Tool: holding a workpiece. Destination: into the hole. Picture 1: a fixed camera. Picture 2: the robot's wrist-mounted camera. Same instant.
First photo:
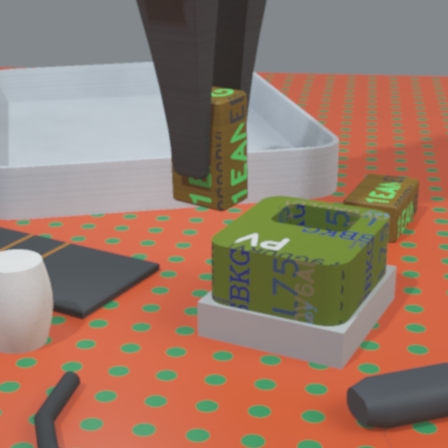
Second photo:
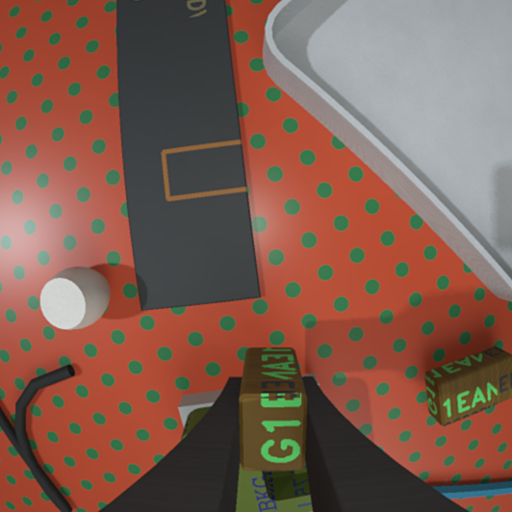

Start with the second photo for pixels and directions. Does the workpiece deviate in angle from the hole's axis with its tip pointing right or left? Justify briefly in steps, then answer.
Tip at (270, 378)
30 mm back along its center line: (272, 418)
If it were straight, that would be at (276, 418)
The difference has a component of 4.6 px left
At about 3.67 px/mm, that's 4.6 / 3.67 = 1.3 mm
Its back end leans asin(1.3 / 30) = 2° that way, so its tip points right
Answer: Right
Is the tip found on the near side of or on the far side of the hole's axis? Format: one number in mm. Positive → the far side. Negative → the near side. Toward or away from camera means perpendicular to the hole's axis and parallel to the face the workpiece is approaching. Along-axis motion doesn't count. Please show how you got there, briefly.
The second photo: tip at (270, 378), hole at (290, 471)
The first photo: tip at (210, 199), hole at (316, 217)
Let g be the gap along the axis, d the offset away from the second photo's camera, and s the offset to the right in the second photo
s ≈ -1.2 mm
In the second photo it looks -32.8 mm out along the axis: 0.58 g + 0.82 d + 0.01 s = -32.8
In the first photo it looks 5.0 mm out along the axis: 0.94 g - 0.12 d + 0.32 s = 5.0
Solving: g = 0.6 mm, d = -40.4 mm
Answer: -40.4
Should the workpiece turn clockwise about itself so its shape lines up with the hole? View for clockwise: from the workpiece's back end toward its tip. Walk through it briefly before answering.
Across its tip, its midline runs from (248, 378) to (292, 378)
Matched to the hole, that would run from (249, 382) to (291, 375)
So it's rolled about 10° clockwise
Answer: No
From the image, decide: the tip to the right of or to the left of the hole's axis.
Left
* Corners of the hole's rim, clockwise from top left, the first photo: (267, 220), (290, 202), (364, 214), (344, 233)
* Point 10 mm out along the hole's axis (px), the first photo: (317, 189)
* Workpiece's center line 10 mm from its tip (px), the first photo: (209, 173)
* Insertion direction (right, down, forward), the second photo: [-0.04, 0.00, 1.00]
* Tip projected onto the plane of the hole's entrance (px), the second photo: (270, 378)
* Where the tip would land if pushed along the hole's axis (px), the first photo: (210, 200)
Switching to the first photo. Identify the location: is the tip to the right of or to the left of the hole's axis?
Left
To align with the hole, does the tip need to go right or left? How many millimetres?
37.5 mm right
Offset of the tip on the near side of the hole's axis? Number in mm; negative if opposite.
-15.6
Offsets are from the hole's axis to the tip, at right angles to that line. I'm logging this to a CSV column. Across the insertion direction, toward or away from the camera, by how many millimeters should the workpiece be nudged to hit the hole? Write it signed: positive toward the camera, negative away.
15.6
